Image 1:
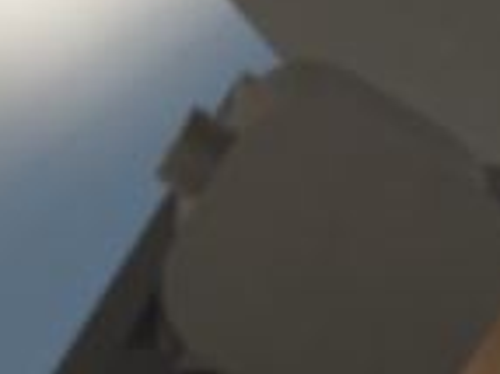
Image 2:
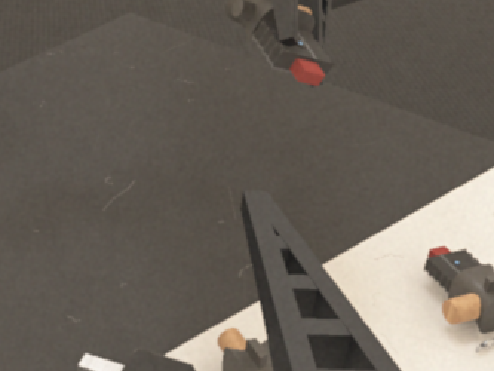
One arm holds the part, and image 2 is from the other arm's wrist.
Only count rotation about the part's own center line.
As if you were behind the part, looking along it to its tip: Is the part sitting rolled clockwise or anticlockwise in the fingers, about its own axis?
clockwise

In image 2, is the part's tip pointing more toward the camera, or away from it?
toward

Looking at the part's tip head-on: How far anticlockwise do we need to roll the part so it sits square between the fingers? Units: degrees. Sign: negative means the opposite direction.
-30.5
